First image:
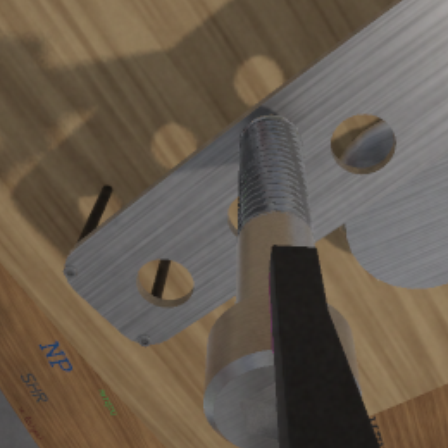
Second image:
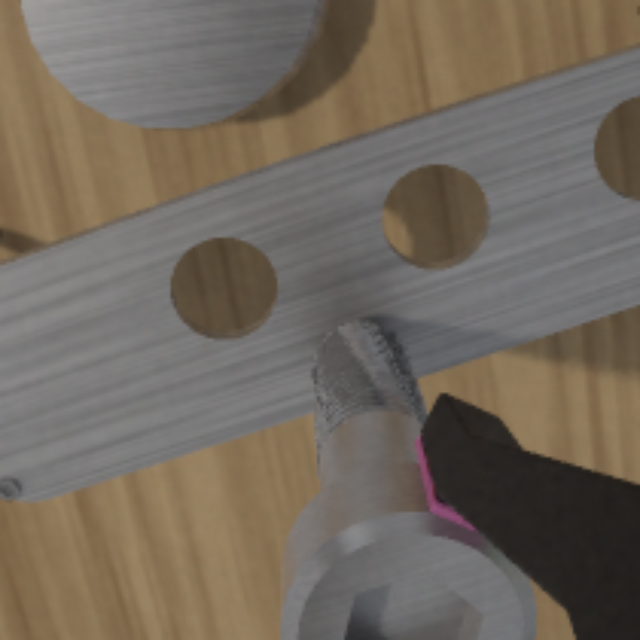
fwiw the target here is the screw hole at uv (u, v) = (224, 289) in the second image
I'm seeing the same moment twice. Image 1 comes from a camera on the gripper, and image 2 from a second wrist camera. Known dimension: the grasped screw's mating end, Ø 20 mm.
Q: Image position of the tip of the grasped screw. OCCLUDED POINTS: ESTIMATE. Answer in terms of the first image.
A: (270, 141)
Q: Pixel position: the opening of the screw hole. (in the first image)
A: (363, 144)
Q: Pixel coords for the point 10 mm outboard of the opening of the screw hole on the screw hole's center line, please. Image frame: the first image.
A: (366, 157)
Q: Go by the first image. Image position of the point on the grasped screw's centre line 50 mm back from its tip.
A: (275, 231)
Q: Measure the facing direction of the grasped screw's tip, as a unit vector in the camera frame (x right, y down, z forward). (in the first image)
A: [0.01, -0.56, 0.83]
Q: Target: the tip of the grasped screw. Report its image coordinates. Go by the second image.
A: (360, 367)
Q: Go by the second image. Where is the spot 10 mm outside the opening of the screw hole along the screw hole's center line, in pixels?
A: (222, 305)
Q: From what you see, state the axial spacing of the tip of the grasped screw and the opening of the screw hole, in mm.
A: 8 mm
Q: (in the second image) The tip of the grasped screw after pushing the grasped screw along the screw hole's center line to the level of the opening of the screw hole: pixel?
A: (358, 354)
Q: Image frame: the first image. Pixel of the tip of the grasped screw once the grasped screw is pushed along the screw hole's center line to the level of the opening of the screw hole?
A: (271, 132)
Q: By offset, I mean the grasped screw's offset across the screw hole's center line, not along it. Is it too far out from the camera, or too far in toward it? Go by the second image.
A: Too far out from the camera, 16 mm.
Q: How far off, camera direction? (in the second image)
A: 16 mm too far from the camera.
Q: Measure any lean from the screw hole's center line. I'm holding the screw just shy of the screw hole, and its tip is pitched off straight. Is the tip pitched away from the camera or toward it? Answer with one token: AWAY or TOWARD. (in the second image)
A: AWAY
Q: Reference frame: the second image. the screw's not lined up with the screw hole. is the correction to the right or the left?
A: to the left
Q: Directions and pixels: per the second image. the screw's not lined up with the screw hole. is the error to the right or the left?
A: to the right
